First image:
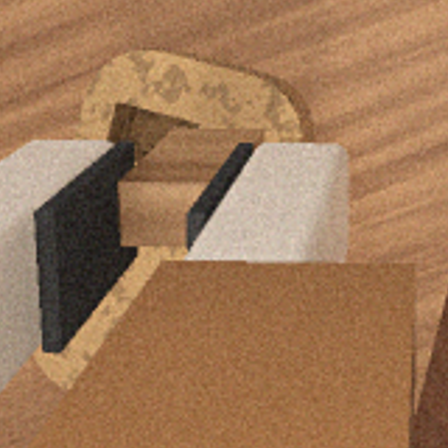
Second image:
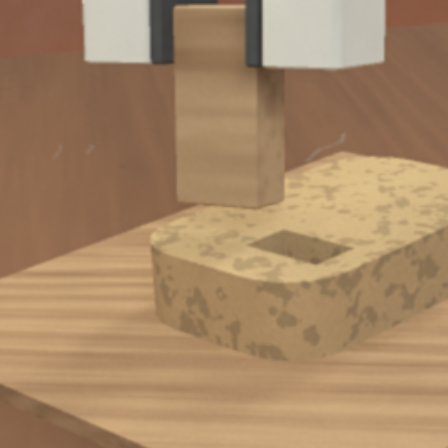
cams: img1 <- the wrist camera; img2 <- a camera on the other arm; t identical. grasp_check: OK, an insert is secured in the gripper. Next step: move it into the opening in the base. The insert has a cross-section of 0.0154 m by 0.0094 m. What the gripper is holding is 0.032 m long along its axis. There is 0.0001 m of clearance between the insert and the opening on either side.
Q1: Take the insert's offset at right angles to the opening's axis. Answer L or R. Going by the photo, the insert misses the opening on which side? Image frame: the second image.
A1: L
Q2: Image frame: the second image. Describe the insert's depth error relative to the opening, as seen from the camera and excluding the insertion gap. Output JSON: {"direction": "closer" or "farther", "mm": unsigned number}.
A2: {"direction": "farther", "mm": 9}
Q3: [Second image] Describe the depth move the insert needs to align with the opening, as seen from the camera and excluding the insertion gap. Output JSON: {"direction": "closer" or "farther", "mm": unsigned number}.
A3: {"direction": "closer", "mm": 9}
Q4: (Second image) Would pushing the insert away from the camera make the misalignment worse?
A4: Yes
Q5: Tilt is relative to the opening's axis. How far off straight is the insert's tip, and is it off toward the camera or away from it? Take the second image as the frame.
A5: 9°, toward the camera
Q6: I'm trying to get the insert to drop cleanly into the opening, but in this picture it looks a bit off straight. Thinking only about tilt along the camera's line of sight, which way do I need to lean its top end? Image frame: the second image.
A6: Toward the camera
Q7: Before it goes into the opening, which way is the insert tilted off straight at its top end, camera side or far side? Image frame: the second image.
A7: Far side
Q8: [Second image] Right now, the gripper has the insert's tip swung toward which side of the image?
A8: Left
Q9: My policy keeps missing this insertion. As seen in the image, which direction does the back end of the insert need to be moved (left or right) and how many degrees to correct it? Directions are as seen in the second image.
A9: Left, 2 degrees
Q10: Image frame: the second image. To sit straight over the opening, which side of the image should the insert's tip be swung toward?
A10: Right
